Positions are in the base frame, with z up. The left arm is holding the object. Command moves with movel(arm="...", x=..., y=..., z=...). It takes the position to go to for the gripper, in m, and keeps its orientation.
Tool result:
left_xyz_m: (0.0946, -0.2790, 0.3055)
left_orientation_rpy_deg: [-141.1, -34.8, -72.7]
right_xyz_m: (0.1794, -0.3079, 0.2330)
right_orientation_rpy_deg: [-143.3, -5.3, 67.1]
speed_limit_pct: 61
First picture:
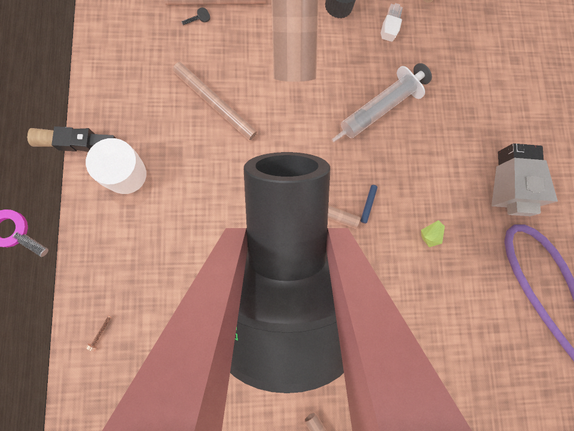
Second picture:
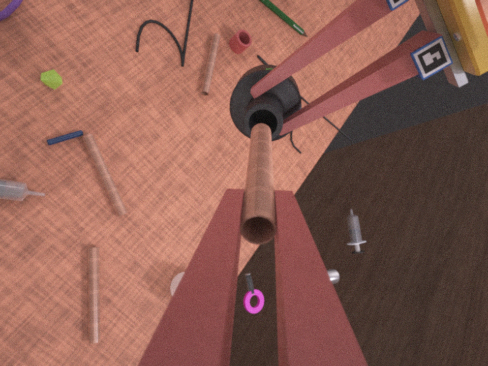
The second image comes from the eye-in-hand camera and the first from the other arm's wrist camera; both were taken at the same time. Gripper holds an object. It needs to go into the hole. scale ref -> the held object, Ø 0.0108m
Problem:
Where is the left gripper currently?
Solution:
(0.0946, -0.2790, 0.3055)
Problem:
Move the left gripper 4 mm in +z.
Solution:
movel(arm="left", x=0.0946, y=-0.2790, z=0.3095)
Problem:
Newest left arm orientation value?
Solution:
[-141.1, -34.8, -72.7]
